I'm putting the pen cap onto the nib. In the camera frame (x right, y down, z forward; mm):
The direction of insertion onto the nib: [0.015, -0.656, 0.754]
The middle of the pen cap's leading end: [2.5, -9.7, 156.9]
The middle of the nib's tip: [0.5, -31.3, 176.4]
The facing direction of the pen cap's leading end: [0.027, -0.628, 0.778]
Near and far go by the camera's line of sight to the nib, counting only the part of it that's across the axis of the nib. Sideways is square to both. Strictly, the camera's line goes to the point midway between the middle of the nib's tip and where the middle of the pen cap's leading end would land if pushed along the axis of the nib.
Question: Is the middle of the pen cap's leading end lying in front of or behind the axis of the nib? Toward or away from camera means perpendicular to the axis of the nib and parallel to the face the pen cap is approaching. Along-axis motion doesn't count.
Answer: Behind

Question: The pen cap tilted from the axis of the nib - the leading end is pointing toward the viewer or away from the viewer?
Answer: Away

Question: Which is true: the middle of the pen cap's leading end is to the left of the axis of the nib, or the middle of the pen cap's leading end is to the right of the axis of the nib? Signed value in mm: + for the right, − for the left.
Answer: 3

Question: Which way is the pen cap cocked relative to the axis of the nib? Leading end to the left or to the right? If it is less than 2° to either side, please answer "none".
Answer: none
